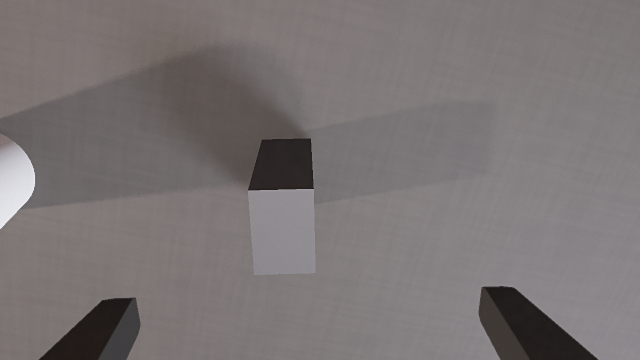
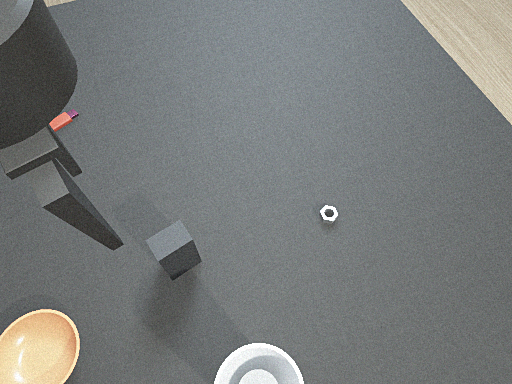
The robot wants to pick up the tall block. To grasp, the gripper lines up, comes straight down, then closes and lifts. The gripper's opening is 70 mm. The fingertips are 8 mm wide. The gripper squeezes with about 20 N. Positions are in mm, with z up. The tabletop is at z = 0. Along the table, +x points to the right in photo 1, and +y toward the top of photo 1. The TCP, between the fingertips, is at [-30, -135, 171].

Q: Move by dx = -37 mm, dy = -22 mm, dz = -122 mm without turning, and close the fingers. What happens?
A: A finger hits the tall block on the way in.

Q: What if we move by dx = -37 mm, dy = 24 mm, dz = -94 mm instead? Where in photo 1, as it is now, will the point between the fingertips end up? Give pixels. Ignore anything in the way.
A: [205, 97]

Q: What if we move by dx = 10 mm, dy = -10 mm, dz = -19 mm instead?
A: [350, 294]
